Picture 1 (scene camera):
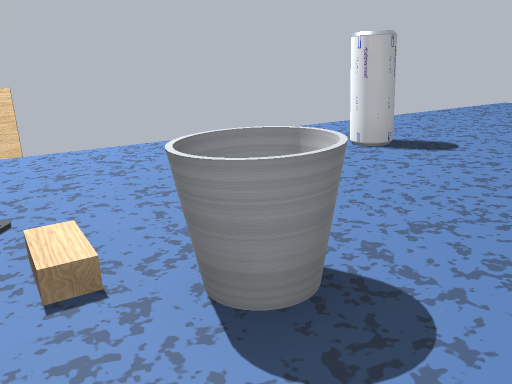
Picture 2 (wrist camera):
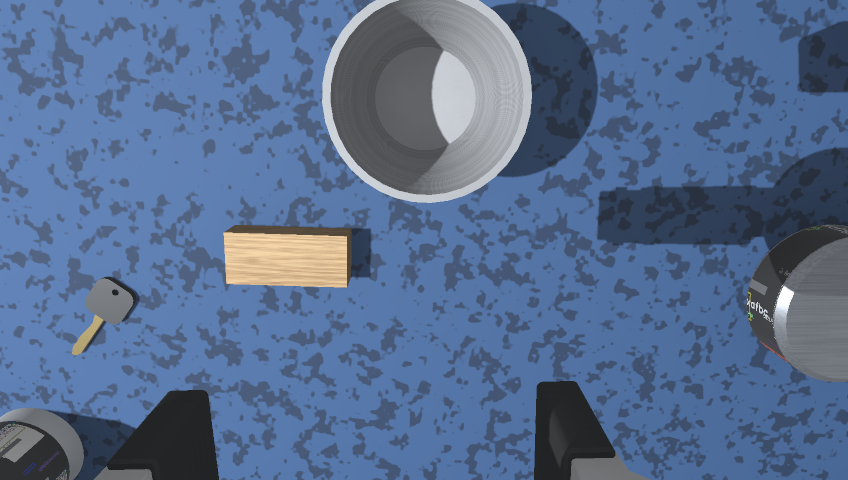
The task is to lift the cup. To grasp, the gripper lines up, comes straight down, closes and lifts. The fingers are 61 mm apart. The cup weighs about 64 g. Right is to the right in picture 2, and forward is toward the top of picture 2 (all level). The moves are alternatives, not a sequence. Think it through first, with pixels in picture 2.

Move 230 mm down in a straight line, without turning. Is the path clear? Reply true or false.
Path of the gripper's tip: [375, 442] to [405, 211]
Height above the table: 221 mm to -9 mm
After 202 mm, a finger hits the block at [334, 235].
Answer: false

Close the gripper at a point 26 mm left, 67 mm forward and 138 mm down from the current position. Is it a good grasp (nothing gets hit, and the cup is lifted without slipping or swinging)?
Open fingertips: [256, 94] and [408, 90]
Their height above the table: 83 mm
Way in: clear.
Between the pads: nothing. They close 8 mm short of it.
Answer: No
